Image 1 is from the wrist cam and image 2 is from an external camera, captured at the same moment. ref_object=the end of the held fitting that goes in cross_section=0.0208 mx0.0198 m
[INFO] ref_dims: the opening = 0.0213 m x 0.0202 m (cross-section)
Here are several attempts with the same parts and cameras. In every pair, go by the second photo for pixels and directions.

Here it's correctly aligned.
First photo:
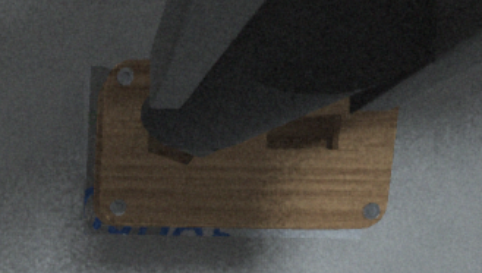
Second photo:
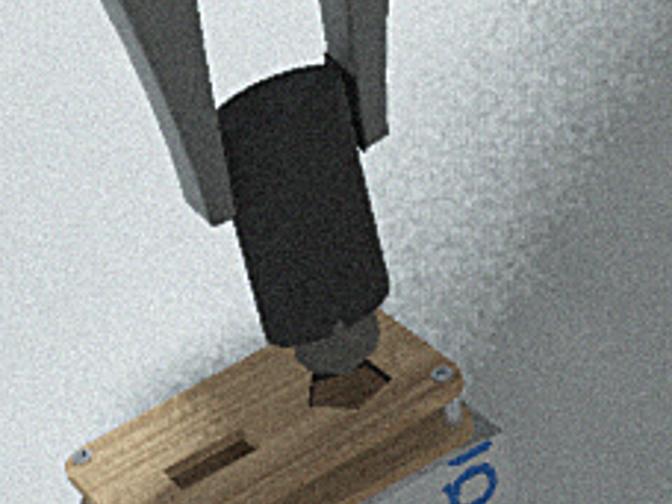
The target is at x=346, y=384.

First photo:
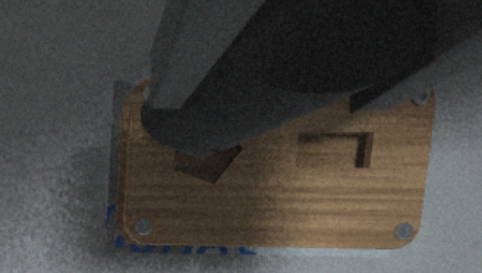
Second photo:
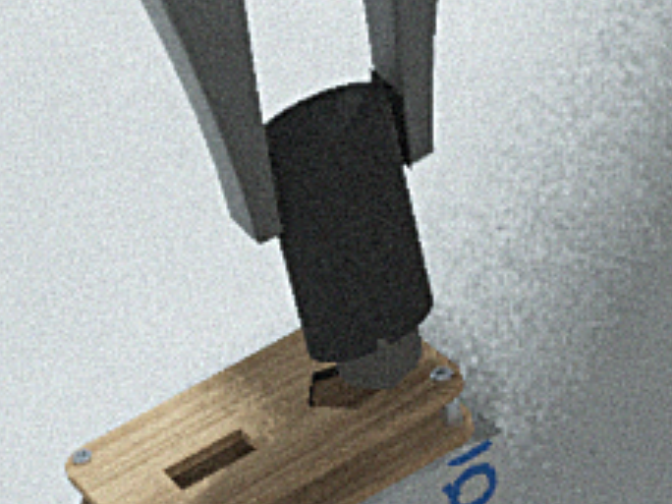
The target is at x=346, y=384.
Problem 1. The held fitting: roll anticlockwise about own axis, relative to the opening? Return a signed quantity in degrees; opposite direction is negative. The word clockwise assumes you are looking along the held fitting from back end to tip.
0.0
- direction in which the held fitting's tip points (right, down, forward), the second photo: [0.24, 0.77, 0.59]
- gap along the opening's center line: 3.3 mm

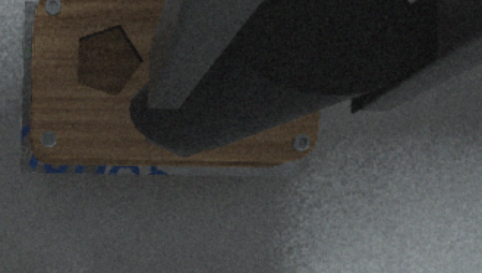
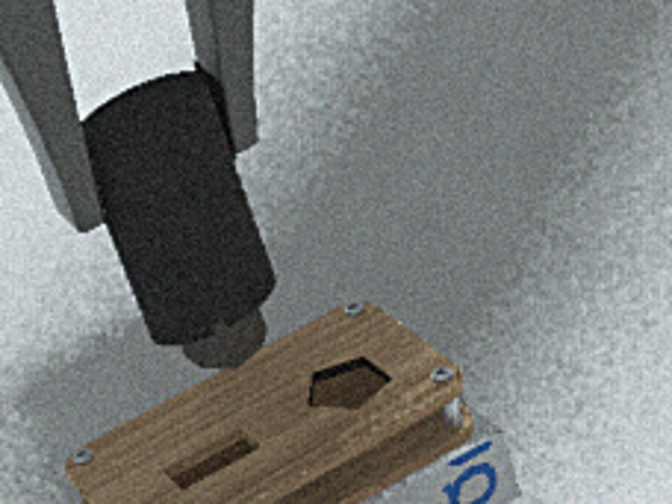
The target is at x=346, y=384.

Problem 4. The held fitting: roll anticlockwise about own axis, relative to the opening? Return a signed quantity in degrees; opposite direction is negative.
-3.9
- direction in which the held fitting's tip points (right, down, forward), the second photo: [0.30, 0.74, 0.60]
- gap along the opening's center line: 10.1 mm
